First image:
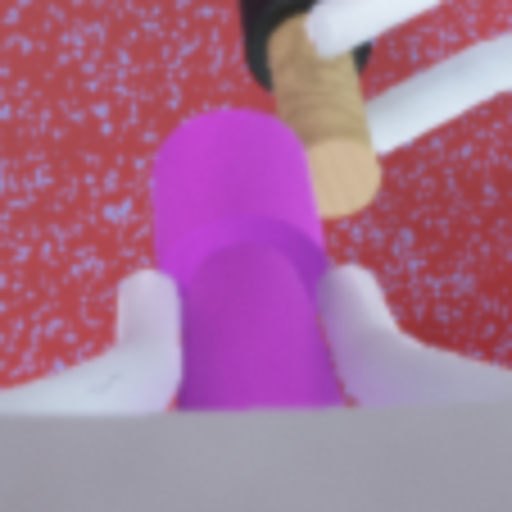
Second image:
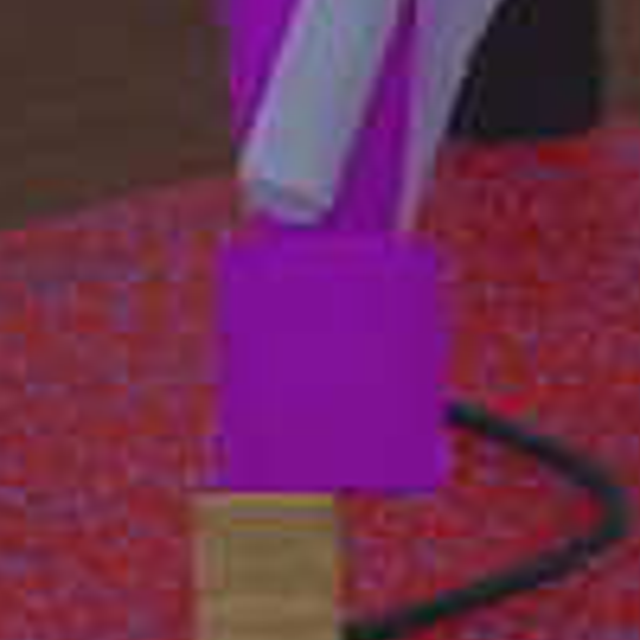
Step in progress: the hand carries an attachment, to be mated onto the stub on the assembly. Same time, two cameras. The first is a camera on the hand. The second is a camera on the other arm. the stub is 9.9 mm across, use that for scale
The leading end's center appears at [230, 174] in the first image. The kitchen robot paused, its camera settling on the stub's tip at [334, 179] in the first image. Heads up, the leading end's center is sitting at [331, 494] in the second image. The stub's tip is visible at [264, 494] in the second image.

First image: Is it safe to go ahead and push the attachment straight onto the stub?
No. Move the attachment 10.9 mm to the right and 3.0 mm away from the viewer. Then guide it straight on.
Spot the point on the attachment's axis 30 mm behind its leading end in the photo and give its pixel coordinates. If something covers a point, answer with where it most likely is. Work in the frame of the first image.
[254, 370]
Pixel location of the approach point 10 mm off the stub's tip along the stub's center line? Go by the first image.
[346, 238]
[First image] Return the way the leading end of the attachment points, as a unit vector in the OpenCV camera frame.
[-0.01, -0.57, 0.82]
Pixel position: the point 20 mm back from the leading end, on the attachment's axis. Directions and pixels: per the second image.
[325, 223]
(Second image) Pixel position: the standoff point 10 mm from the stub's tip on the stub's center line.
[260, 348]
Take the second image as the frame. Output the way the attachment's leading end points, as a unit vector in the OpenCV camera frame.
[0.02, 1.00, 0.05]
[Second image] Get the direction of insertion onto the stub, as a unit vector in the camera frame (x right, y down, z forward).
[0.03, 1.00, 0.03]
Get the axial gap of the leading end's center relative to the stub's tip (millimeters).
0.3 mm
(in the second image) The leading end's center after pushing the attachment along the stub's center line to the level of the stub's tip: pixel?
[331, 498]
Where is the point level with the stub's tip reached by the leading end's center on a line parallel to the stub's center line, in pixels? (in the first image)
[229, 172]
